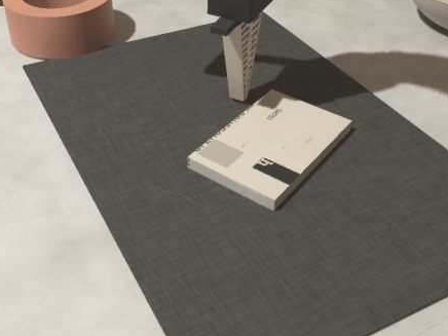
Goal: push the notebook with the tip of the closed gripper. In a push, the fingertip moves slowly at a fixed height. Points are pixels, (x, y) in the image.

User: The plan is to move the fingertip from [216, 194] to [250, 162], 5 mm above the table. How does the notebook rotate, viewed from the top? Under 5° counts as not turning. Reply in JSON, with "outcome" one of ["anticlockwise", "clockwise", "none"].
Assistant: {"outcome": "none"}
